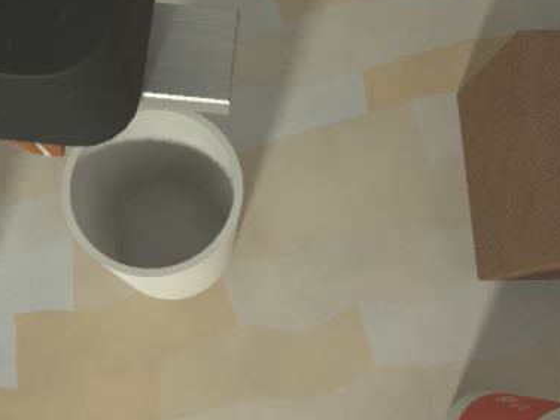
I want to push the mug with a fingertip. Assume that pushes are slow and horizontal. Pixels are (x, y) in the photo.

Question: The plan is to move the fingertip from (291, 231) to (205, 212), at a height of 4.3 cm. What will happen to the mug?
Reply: It slides along with almost no turn.
